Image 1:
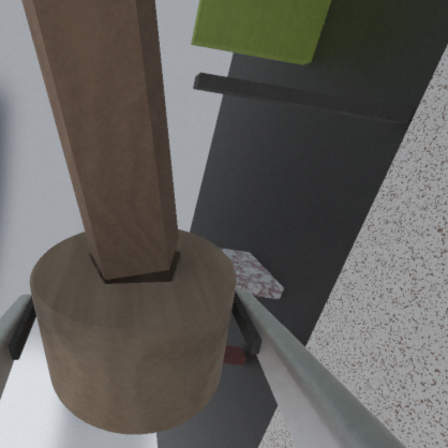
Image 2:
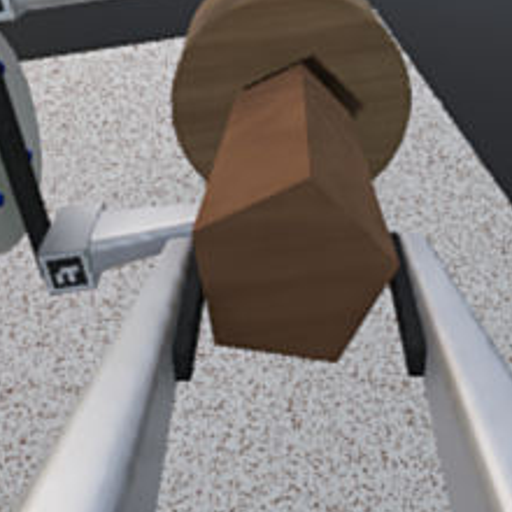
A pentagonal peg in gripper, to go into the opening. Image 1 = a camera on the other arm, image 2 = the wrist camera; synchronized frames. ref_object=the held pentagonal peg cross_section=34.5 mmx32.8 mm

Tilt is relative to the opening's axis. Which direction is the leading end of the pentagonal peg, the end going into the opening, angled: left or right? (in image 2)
right
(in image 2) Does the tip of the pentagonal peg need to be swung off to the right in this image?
No.
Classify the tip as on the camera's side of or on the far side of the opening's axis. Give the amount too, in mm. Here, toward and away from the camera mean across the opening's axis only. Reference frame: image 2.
0.7 mm to the camera's side
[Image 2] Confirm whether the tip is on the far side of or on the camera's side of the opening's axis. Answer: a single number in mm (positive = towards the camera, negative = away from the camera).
+0.7
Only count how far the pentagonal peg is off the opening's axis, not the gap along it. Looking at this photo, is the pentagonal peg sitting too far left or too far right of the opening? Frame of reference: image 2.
It's sitting too far left.
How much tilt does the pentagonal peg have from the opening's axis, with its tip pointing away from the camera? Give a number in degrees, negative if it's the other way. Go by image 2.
+8
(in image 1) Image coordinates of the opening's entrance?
(136, 258)
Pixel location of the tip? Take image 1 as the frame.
(135, 252)
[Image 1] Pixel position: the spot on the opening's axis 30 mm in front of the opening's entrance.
(135, 181)
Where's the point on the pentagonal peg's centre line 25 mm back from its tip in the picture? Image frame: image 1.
(122, 187)
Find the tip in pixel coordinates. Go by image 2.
(290, 120)
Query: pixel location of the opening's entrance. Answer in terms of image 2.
(300, 115)
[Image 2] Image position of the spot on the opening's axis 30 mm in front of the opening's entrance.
(308, 157)
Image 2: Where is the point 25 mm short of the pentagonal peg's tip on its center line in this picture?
(290, 145)
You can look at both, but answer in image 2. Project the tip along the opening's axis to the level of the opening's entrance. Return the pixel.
(289, 114)
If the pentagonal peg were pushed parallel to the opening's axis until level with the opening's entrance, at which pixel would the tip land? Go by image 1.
(135, 263)
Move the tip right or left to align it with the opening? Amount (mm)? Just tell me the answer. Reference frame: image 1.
0.6 mm right
